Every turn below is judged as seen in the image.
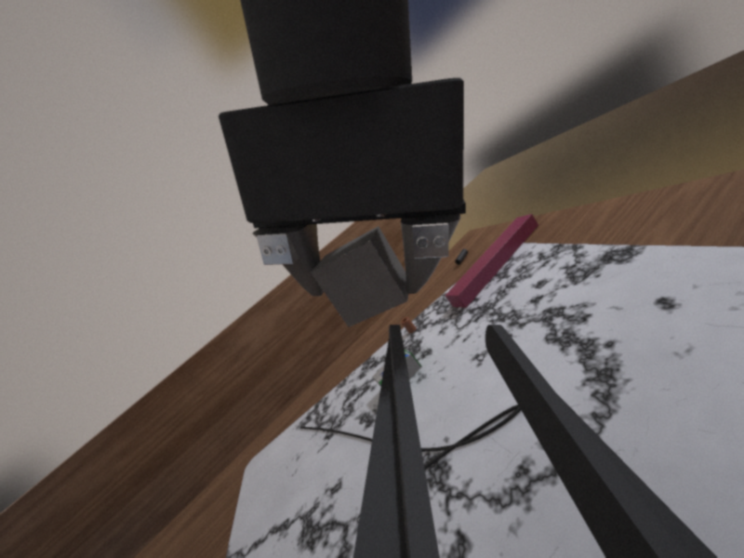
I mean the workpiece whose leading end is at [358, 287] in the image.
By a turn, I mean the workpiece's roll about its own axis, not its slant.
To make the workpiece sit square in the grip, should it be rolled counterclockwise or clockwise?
Clockwise
